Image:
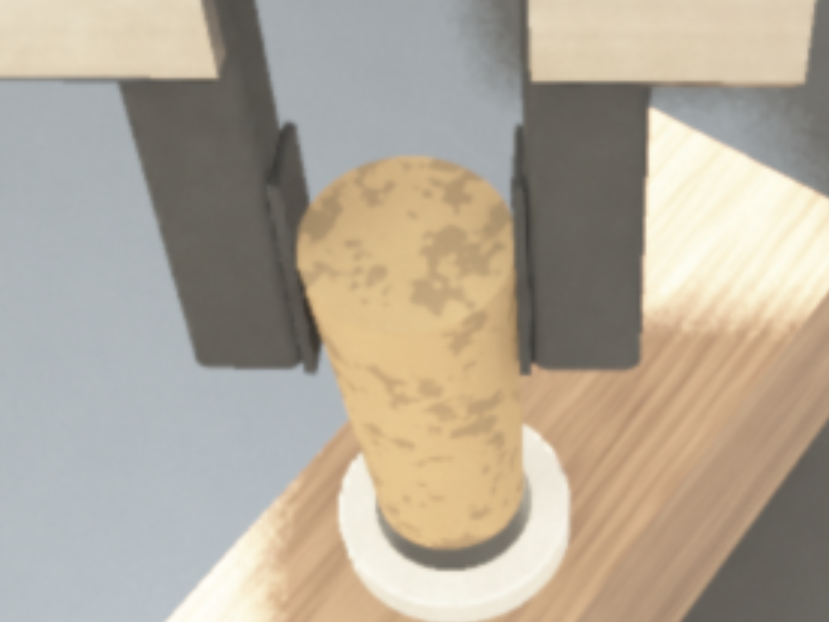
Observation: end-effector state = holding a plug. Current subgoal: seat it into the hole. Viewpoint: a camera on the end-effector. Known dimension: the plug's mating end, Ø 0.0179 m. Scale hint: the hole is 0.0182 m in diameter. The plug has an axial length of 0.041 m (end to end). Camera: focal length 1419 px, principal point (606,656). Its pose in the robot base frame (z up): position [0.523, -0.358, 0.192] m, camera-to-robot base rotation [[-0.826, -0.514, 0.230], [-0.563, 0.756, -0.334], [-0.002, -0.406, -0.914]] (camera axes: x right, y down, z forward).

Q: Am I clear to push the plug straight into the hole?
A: Yes. It's lined up and straight, so push it straight in.

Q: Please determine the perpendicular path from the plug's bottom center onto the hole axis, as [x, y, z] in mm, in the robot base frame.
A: [0.0, 0.0, 0.0]

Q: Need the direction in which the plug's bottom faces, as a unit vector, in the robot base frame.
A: [0.02, -0.01, -1.00]

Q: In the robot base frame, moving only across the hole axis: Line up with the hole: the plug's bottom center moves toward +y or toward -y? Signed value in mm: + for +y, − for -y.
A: 0

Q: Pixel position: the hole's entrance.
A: (453,501)

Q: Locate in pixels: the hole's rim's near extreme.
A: (467,569)

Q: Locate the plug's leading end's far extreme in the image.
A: (437,421)

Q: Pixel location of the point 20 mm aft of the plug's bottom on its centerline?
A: (432,383)

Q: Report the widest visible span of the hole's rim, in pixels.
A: 157

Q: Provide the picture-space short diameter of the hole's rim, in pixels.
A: 135

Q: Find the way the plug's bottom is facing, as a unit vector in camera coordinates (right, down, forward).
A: [-0.01, 0.39, 0.92]

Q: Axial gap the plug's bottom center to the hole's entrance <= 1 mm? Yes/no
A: No

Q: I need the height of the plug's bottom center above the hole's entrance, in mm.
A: 4

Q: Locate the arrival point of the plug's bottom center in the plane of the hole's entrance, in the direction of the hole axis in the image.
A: (453,501)

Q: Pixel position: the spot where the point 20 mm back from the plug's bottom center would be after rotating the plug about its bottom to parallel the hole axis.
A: (429,379)

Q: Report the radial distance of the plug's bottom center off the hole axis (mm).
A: 0
